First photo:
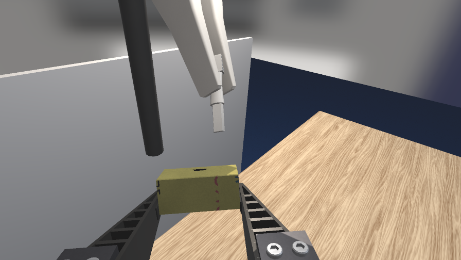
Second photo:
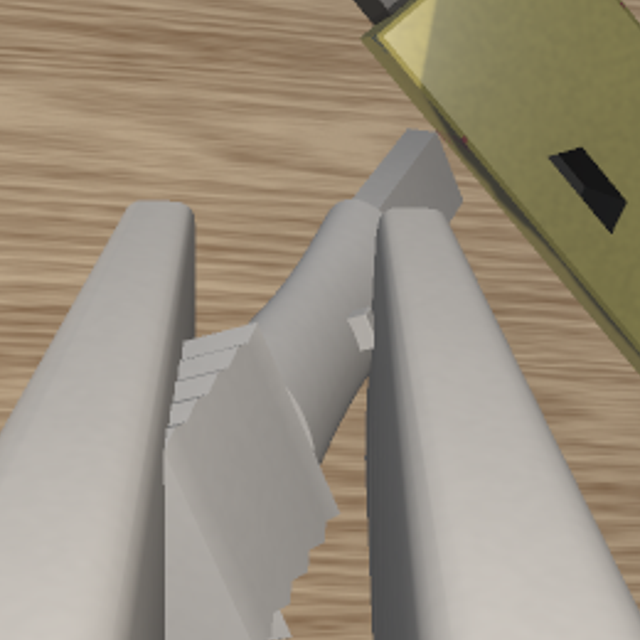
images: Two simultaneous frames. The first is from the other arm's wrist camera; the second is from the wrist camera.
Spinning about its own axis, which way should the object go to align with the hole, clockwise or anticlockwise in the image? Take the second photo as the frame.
It should go anticlockwise.

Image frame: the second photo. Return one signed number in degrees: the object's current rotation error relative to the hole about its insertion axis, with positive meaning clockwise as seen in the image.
20

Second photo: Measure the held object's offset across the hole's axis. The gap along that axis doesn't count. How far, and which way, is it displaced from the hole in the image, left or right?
14.9 mm left

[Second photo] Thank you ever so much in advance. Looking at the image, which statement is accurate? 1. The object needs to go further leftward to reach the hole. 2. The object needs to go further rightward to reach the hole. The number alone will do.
2

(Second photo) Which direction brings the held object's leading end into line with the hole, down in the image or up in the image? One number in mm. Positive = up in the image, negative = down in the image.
-2.5

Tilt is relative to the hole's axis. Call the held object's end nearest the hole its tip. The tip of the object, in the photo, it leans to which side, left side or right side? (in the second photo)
right

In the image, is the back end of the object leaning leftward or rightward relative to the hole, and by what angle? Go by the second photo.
Leftward, 20°

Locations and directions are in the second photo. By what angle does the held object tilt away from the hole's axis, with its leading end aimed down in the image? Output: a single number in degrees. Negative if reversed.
-17
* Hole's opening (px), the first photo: [199, 169]
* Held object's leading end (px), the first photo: [218, 131]
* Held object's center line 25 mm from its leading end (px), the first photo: [216, 93]
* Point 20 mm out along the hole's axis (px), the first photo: [197, 134]
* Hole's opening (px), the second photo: [592, 185]
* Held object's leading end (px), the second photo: [438, 169]
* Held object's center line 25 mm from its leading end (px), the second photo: [334, 318]
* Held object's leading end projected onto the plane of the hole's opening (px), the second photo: [410, 154]
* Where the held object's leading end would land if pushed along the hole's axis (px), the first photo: [220, 163]

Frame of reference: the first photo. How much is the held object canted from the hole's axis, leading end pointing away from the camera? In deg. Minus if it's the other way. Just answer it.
-27

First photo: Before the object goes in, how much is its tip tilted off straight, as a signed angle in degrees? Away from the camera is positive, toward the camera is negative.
-27°
